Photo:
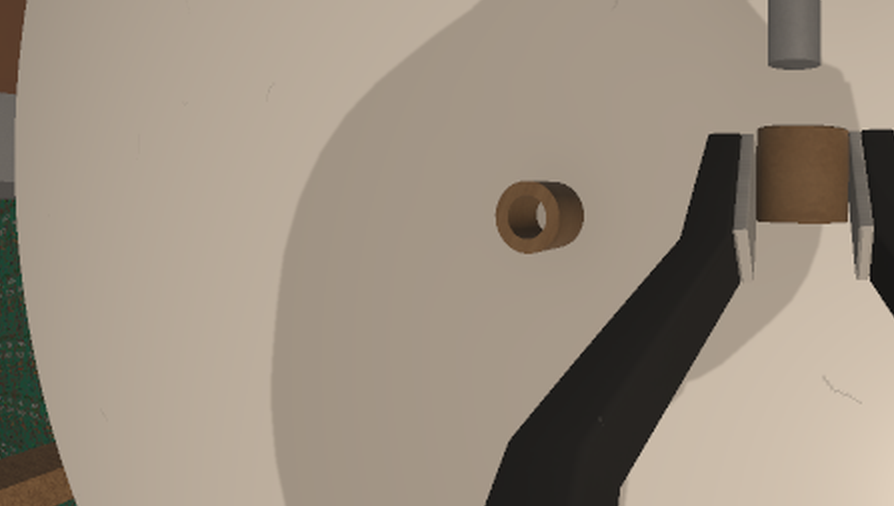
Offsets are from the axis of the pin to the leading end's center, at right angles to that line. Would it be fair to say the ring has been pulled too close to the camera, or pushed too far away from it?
pushed

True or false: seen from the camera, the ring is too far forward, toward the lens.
False

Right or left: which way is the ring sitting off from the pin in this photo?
right
